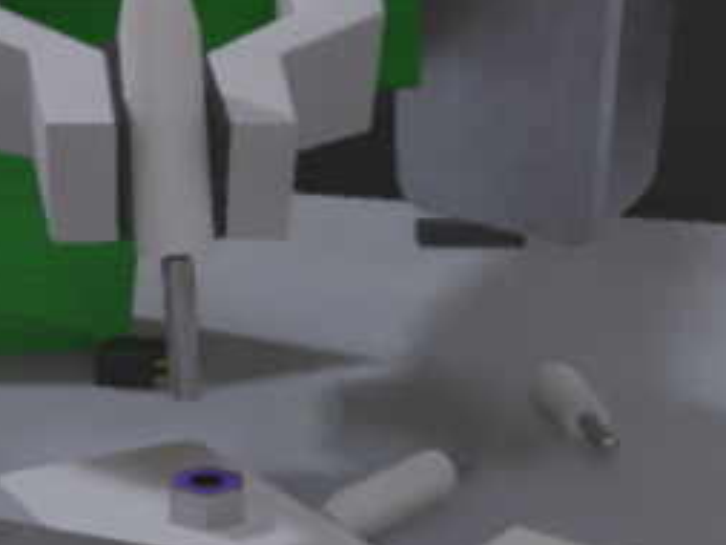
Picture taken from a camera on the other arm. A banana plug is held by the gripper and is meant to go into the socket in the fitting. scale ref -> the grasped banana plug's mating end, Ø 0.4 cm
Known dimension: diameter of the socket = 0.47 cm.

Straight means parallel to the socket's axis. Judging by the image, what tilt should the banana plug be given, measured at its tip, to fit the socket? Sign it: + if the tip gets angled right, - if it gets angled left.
-4°
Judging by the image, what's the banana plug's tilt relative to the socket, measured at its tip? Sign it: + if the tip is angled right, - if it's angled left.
4°
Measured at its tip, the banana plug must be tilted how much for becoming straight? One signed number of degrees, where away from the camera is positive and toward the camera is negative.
+12°
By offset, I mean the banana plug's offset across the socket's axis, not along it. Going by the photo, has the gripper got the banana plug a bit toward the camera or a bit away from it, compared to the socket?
A bit toward the camera, 1.8 mm.
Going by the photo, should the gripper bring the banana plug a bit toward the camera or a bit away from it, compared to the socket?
A bit away from the camera, 1.8 mm.
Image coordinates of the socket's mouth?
(206, 480)
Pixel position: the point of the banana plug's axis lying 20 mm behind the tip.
(175, 238)
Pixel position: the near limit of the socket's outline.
(206, 487)
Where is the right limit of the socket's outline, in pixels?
(224, 480)
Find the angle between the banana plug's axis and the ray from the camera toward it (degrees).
84°
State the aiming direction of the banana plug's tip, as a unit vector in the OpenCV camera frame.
[0.07, 0.98, 0.18]
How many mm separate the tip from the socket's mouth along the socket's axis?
11.4 mm
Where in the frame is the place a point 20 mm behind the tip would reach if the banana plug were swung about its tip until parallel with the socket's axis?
(186, 240)
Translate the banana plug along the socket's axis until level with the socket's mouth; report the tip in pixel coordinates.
(188, 486)
